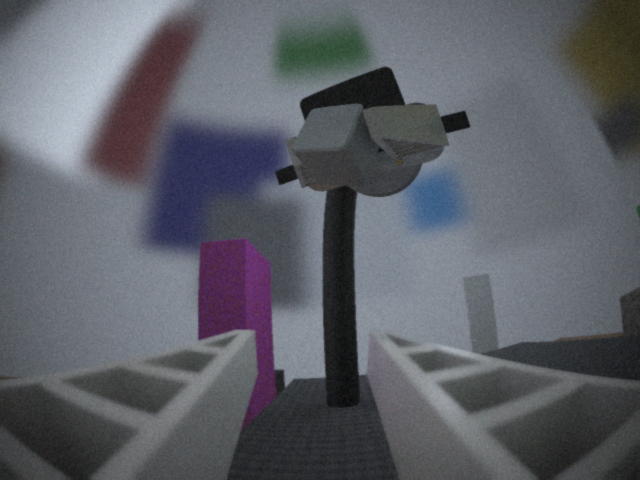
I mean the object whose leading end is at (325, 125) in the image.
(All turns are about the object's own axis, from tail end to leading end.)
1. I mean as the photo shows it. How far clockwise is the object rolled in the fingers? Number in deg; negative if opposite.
22
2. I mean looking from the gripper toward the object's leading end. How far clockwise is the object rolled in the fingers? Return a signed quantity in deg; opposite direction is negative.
-22
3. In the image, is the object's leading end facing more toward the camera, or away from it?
Toward
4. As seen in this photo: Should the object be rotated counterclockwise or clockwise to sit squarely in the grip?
Counterclockwise
